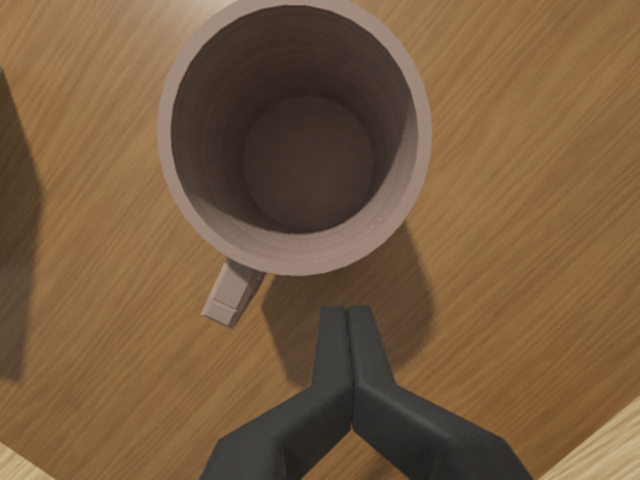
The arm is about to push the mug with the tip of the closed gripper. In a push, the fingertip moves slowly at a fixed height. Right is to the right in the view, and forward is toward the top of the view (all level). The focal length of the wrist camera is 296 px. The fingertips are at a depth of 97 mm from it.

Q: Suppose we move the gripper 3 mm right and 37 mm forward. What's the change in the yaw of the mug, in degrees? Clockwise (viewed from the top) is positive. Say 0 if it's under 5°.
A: -19

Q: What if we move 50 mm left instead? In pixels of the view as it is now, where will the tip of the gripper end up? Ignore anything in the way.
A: [193, 328]

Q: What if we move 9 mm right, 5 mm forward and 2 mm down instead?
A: [371, 312]
